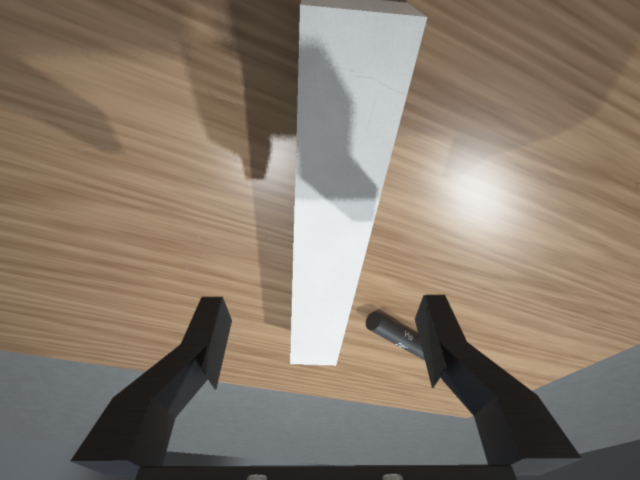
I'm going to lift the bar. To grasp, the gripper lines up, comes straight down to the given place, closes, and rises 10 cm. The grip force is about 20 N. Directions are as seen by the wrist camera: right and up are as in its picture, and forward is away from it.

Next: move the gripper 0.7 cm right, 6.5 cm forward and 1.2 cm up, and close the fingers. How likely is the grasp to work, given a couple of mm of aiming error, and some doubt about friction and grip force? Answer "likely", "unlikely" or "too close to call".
likely
